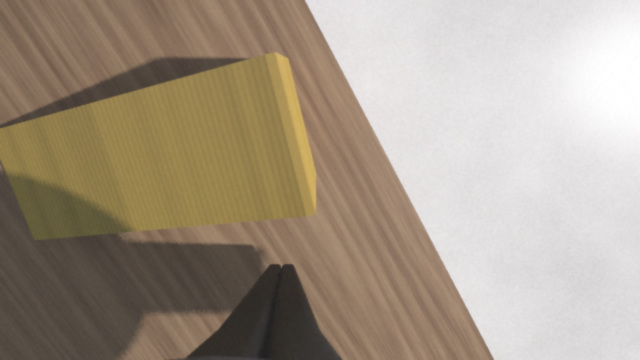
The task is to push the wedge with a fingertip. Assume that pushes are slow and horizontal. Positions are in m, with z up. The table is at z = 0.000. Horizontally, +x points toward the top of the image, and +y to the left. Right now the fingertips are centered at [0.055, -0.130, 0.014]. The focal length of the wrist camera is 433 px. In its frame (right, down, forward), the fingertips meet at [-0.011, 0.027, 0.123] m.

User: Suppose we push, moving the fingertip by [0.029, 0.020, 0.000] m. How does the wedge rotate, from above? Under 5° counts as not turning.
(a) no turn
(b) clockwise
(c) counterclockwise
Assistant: a

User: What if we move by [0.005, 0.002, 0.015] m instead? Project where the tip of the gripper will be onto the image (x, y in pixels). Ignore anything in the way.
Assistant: [269, 285]

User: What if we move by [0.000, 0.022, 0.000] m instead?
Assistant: [203, 276]

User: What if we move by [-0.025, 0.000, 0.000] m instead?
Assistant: [283, 353]
